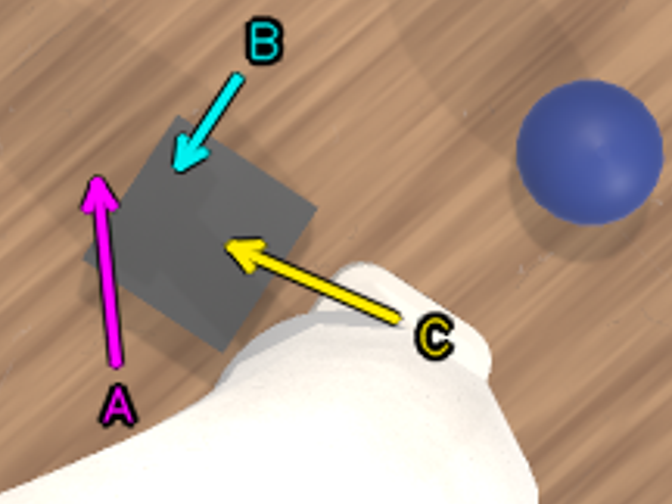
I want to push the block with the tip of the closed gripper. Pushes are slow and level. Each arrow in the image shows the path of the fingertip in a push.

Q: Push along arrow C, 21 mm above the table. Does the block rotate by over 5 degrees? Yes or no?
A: No

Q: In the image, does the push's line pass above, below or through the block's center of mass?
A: Through it

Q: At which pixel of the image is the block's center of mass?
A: (201, 231)

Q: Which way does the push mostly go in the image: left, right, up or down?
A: left
